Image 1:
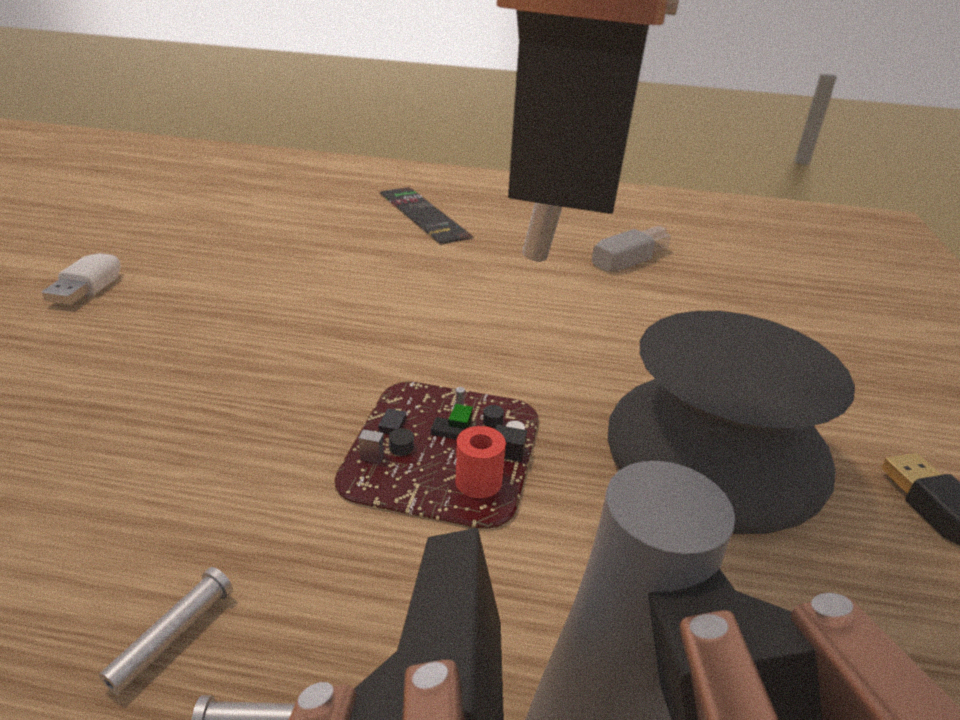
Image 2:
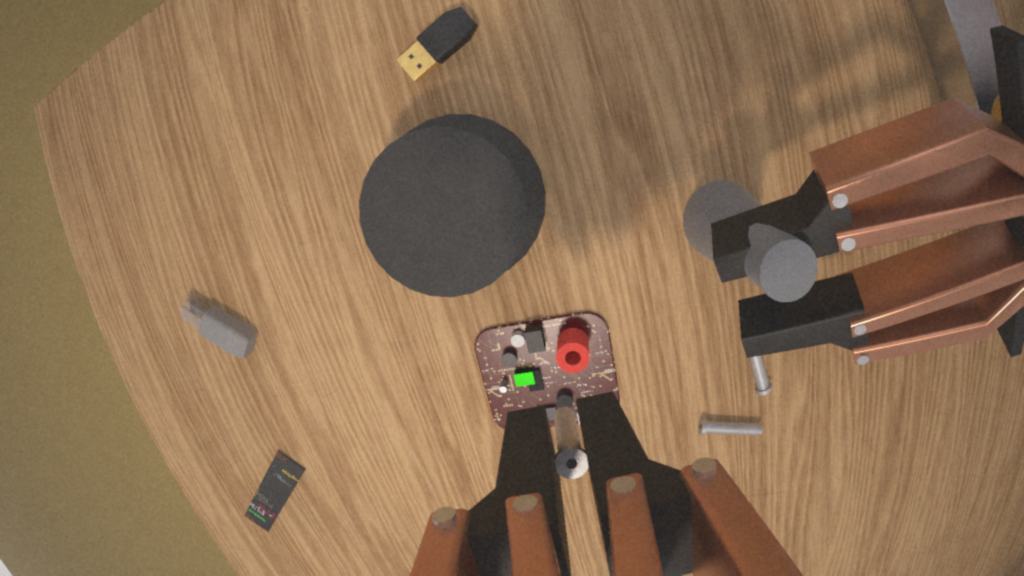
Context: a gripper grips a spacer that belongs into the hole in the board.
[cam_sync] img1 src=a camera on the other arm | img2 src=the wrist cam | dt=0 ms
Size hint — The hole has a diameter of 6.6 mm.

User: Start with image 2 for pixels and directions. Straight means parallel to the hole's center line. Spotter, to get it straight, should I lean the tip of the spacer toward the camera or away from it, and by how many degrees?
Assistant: Toward the camera, 10°
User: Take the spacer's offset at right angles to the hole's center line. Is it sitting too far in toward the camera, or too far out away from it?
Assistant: Too far in toward the camera
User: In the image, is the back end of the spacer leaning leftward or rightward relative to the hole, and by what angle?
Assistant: Rightward, 4°
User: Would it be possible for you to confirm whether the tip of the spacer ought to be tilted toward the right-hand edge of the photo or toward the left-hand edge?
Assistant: It ought to be tilted toward the right-hand edge.
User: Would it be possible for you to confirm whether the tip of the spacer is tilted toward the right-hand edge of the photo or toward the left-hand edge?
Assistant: It is tilted toward the left-hand edge.
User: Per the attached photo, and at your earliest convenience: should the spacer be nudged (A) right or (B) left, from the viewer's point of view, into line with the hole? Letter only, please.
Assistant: A
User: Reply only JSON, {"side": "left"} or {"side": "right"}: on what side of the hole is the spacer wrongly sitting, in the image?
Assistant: {"side": "left"}
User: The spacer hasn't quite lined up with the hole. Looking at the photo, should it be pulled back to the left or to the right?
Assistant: It should be pulled back to the right.
